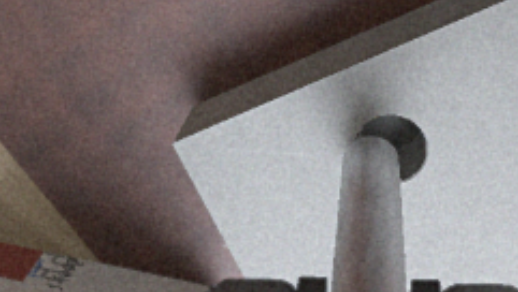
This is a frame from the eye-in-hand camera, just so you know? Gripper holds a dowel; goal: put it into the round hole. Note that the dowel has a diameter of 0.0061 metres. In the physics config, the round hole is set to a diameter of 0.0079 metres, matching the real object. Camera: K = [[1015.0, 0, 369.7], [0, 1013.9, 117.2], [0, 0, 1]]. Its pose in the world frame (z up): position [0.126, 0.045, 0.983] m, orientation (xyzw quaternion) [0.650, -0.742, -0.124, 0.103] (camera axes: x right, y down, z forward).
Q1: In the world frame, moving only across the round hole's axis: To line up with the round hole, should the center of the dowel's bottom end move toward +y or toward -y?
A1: -y
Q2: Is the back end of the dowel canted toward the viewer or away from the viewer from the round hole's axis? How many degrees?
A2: 0°
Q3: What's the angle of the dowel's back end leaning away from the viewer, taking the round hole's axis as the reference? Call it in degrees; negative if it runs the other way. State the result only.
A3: 0
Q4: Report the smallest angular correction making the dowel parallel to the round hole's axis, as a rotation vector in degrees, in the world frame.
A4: [0, 0, 0]
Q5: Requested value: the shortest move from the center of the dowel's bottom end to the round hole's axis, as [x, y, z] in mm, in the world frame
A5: [0.3, -2.2, 0.0]
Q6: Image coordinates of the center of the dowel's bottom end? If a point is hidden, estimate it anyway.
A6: (371, 160)
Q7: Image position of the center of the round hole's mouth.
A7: (391, 149)
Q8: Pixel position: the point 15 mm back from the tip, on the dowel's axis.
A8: (370, 216)
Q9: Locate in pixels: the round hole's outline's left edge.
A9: (355, 149)
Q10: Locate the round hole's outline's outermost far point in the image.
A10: (391, 182)
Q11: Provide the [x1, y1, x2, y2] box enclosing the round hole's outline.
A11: [355, 115, 427, 182]
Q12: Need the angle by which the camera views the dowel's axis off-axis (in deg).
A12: 21°
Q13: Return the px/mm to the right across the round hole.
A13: 9.2
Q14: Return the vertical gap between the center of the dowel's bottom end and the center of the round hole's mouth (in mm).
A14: 1.7 mm
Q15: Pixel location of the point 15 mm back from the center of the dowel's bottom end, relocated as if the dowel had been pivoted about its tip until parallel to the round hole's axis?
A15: (369, 217)
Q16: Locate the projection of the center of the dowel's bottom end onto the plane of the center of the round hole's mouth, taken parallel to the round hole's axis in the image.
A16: (371, 154)
